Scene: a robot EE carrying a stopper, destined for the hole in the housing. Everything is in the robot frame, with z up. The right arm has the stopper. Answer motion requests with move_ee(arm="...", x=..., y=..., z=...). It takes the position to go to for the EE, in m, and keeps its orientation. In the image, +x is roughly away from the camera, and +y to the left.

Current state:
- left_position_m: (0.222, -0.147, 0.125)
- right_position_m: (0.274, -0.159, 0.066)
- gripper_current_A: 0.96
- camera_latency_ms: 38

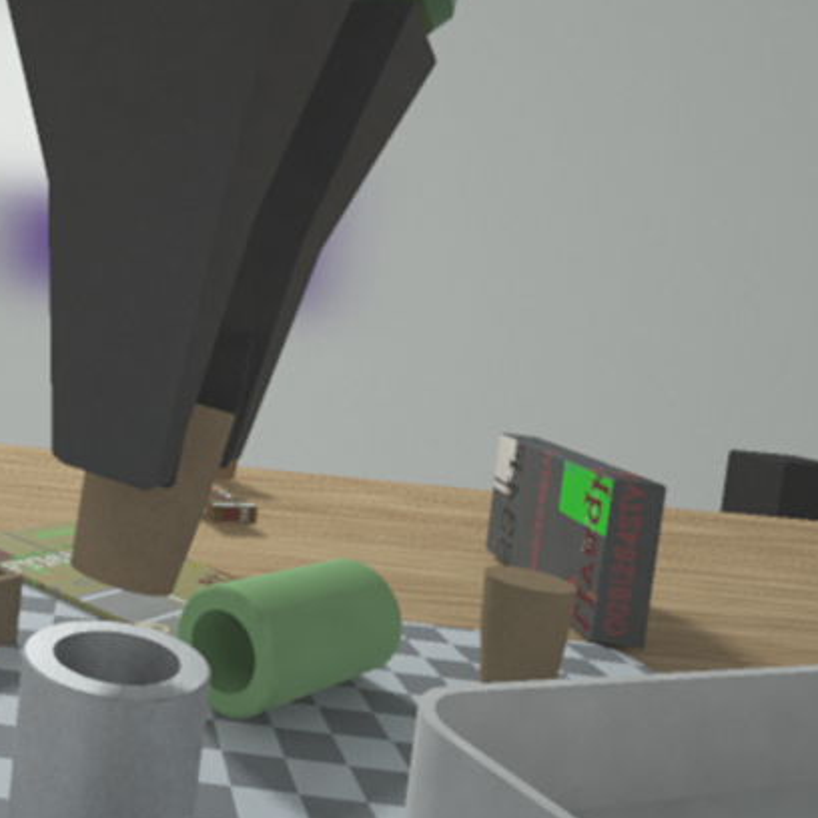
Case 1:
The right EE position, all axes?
(0.274, -0.159, 0.066)

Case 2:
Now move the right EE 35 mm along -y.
move_ee(arm="right", x=0.274, y=-0.194, z=0.066)

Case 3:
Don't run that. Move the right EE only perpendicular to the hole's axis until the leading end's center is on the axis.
move_ee(arm="right", x=0.273, y=-0.160, z=0.066)
